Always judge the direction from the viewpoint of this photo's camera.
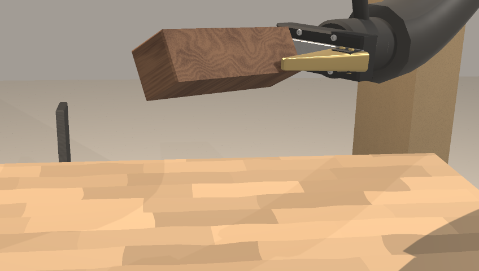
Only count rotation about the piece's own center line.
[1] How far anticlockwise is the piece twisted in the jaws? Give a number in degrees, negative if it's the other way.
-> 31.0
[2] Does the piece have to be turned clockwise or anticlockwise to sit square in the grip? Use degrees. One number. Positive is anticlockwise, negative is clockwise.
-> -31.0
